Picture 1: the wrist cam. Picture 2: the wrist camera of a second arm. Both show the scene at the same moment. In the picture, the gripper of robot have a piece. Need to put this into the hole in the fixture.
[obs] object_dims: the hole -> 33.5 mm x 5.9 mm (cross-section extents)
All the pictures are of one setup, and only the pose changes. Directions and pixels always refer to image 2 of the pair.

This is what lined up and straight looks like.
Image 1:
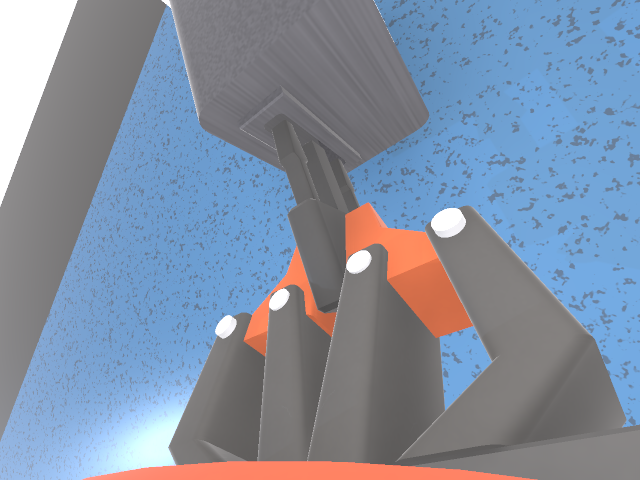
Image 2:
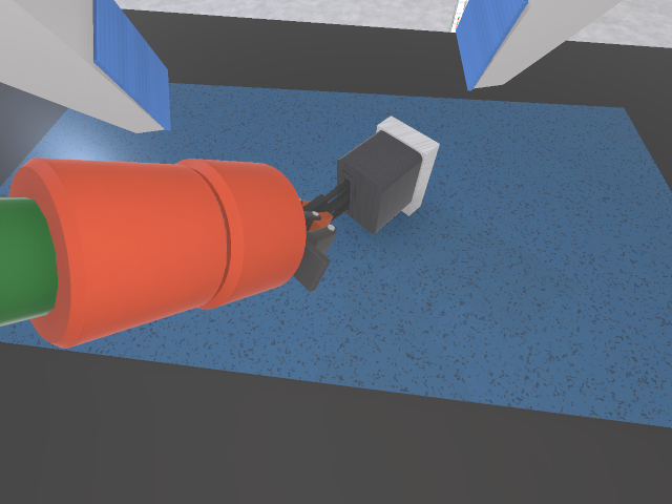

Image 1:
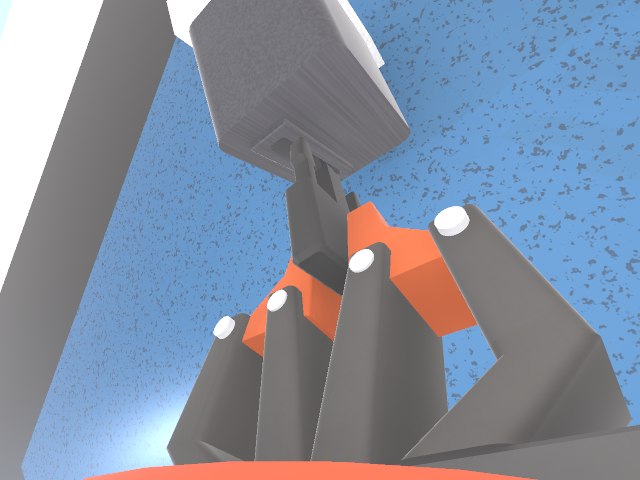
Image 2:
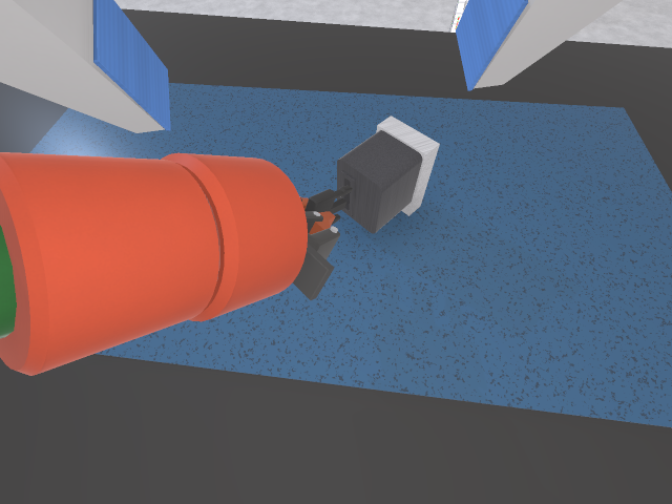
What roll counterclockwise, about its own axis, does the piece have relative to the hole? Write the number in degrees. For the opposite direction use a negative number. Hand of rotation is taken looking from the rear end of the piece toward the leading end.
-2
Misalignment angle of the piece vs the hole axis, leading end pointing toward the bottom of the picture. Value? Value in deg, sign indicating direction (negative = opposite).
+7
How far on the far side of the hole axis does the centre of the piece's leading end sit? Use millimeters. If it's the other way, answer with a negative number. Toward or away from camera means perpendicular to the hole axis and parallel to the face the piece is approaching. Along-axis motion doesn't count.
-4
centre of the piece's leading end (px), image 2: [343, 202]
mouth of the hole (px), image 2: [346, 195]
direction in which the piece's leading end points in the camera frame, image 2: [0.60, -0.34, 0.73]

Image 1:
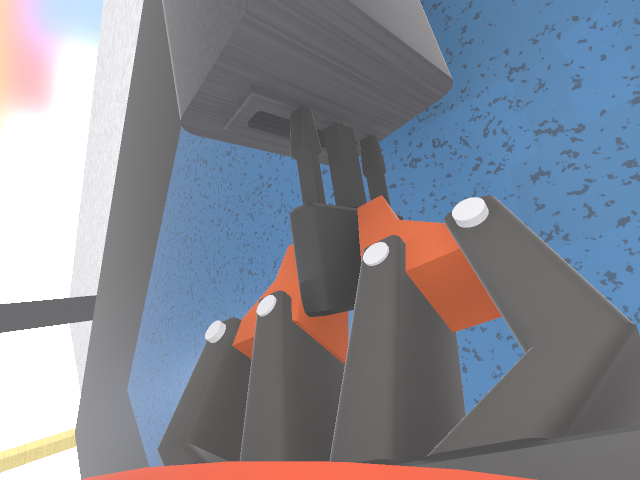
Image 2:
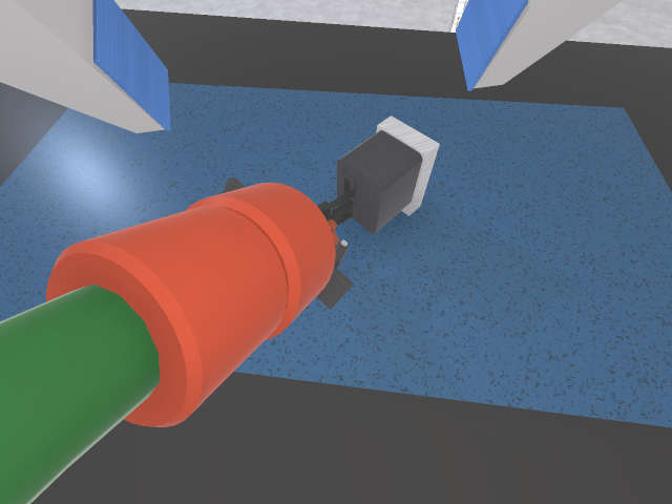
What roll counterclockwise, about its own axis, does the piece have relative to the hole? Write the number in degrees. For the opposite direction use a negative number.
-2
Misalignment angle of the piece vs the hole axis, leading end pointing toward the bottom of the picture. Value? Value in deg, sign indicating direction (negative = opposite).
+6
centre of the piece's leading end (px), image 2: [352, 203]
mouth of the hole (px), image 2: [346, 195]
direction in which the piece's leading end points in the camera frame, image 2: [0.81, -0.50, 0.33]

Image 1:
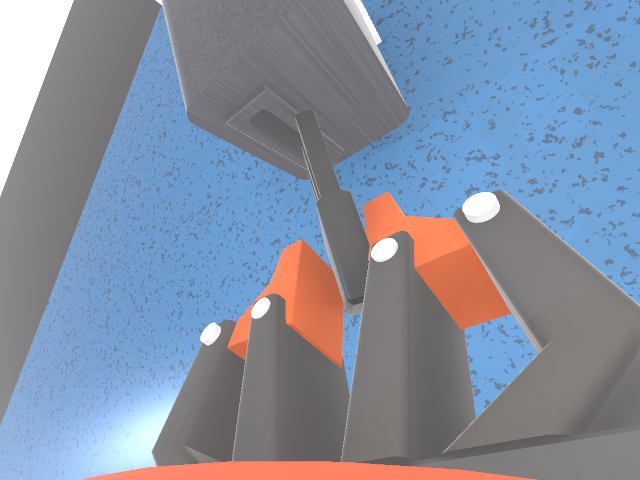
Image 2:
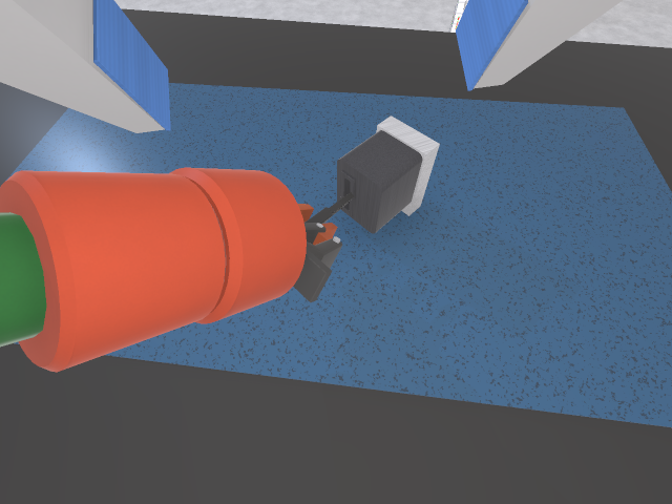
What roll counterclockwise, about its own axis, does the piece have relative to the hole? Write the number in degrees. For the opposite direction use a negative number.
-27
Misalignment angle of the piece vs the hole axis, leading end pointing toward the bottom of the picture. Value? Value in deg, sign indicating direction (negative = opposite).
+1
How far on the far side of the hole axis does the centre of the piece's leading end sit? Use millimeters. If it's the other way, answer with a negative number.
-4
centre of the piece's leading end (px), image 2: [345, 200]
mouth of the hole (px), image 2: [346, 195]
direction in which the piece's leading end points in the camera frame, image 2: [0.74, -0.57, 0.36]
